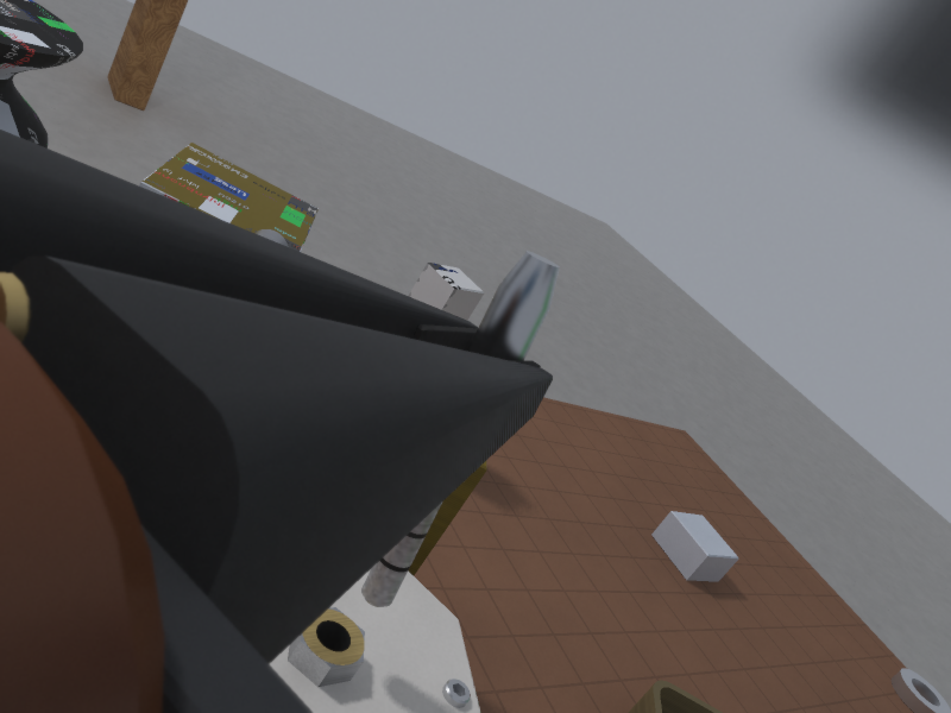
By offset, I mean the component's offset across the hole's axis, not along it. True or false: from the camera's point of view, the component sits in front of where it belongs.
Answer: False
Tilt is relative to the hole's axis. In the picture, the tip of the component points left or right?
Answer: right
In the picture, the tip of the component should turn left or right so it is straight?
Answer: left
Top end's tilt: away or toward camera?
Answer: away
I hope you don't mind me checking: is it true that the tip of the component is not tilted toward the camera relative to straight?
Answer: No
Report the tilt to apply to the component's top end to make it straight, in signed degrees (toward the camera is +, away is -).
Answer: +6°
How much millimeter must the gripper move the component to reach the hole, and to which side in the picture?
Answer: 2.6 mm to the left
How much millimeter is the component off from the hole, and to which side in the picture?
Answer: 2.6 mm to the right
